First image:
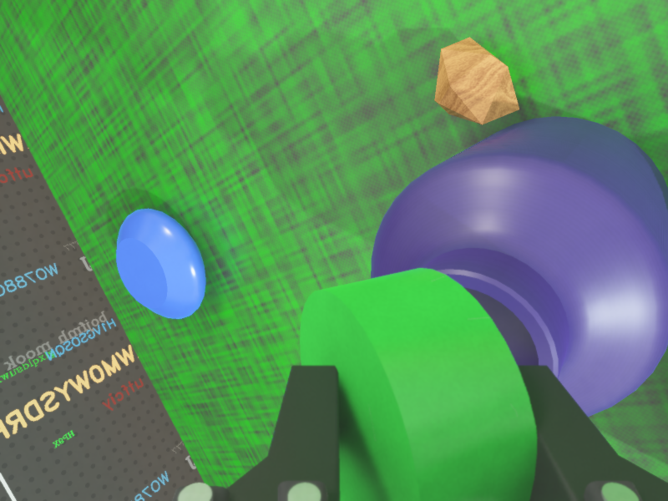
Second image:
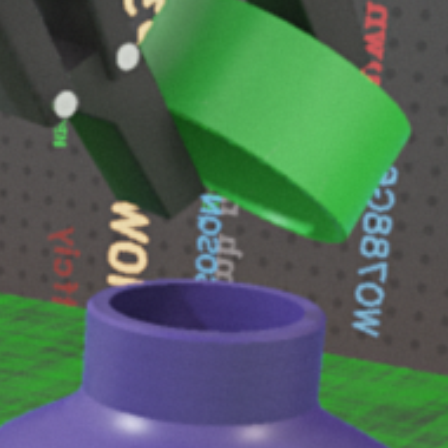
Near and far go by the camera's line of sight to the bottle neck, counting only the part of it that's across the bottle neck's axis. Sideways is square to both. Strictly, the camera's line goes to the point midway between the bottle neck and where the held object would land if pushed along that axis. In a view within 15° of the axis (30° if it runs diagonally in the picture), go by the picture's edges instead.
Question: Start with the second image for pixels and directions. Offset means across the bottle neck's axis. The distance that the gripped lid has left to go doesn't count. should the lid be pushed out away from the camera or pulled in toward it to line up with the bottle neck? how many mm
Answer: pushed out away from the camera, 11.5 mm

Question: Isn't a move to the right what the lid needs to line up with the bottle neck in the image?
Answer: No

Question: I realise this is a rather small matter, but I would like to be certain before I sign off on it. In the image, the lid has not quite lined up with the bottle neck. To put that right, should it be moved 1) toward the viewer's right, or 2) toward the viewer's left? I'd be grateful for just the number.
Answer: 2

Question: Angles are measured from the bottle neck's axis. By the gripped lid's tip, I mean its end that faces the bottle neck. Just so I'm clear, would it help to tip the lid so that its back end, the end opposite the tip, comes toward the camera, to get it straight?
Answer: Yes

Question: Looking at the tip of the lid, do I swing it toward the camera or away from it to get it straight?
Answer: Away

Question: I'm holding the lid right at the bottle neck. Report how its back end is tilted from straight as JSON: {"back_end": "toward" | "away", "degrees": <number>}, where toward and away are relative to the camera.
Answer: {"back_end": "away", "degrees": 22}

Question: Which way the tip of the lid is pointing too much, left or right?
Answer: It points too much to the left.

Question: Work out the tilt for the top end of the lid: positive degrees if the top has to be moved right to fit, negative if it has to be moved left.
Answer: -27°

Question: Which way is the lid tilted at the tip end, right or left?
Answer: Left
